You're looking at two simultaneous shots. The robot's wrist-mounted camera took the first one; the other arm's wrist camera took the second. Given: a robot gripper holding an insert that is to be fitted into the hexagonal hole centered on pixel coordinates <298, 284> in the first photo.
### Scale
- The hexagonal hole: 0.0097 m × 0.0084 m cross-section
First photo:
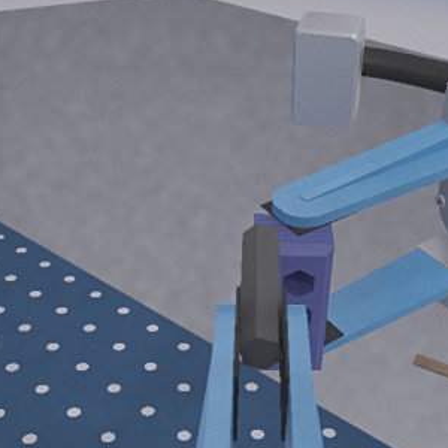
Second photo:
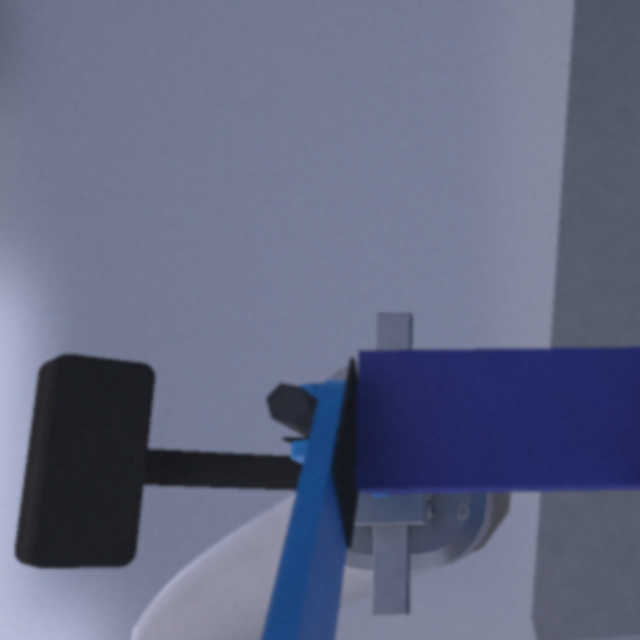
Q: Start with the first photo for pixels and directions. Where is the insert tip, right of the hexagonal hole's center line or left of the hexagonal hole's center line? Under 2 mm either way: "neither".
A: left

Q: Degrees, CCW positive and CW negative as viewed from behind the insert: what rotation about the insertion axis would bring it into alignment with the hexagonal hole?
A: -13°

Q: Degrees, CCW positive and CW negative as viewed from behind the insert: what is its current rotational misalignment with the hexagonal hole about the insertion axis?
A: 13°

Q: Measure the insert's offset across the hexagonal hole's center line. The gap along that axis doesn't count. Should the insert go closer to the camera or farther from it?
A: Farther

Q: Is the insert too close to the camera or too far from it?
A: Too close
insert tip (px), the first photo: x=261, y=238
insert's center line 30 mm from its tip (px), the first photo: x=260, y=334
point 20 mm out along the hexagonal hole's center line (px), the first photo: x=302, y=335
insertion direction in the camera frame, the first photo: [-0.03, -0.62, 0.79]
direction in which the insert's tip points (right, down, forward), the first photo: [-0.03, -0.62, 0.79]
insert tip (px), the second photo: x=286, y=402
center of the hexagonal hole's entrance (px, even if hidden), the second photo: x=441, y=441
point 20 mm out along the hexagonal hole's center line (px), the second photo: x=448, y=453
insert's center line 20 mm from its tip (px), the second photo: x=308, y=416
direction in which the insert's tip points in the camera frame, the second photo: [0.04, -0.22, -0.98]
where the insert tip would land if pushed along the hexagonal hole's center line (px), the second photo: x=253, y=380
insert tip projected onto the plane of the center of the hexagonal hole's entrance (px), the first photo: x=261, y=181
